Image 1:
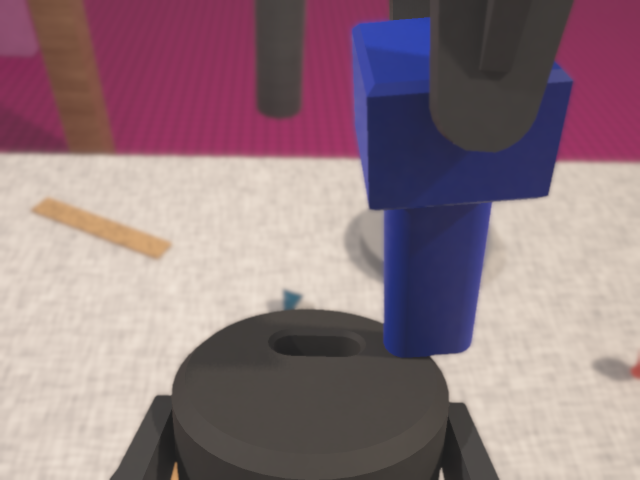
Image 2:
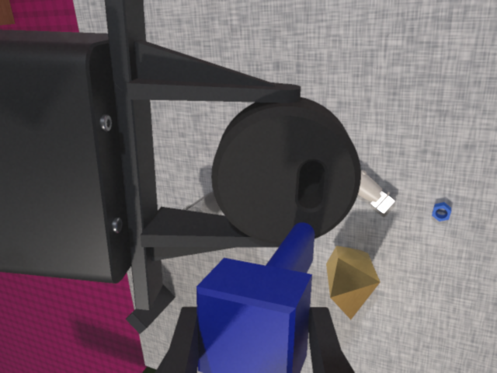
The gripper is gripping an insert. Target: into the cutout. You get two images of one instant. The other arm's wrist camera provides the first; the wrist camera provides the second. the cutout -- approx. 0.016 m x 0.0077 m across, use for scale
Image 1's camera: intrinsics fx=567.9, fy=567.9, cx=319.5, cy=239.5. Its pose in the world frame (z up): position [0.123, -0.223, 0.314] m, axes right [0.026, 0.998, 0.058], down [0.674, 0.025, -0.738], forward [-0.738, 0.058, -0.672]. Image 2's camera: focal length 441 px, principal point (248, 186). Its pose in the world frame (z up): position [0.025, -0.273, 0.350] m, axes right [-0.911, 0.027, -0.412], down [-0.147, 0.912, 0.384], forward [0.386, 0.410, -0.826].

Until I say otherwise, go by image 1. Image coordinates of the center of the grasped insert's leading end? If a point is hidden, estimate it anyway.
(427, 340)
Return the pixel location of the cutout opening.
(317, 342)
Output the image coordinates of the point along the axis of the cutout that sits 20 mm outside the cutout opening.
(320, 239)
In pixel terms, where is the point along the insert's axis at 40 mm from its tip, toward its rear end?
(441, 143)
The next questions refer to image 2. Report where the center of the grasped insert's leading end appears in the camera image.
(302, 245)
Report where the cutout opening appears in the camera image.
(311, 186)
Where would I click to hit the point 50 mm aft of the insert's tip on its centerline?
(247, 335)
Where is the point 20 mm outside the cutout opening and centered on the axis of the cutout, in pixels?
(317, 216)
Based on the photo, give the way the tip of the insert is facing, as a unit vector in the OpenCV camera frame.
[0.35, -0.28, 0.89]
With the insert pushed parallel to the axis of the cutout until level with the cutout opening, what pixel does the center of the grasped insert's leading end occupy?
(302, 242)
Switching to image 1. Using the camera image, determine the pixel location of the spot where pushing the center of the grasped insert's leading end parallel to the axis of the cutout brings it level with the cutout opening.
(426, 349)
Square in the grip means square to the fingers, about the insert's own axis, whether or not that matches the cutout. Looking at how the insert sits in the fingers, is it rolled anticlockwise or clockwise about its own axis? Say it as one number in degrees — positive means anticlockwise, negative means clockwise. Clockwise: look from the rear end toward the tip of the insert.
-1
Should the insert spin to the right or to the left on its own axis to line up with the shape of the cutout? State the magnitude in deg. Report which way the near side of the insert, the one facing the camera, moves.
left, 1 degree
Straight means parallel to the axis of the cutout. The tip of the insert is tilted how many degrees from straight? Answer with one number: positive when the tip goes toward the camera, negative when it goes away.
-18°
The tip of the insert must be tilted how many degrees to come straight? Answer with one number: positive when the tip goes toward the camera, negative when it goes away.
+18°
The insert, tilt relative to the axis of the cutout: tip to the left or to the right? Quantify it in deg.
right, 3 degrees
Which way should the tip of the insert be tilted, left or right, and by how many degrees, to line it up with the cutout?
Left, 3 degrees
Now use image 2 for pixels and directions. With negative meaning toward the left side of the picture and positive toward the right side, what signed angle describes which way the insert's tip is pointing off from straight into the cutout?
+16°
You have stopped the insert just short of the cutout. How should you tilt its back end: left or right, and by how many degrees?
Right, 16°
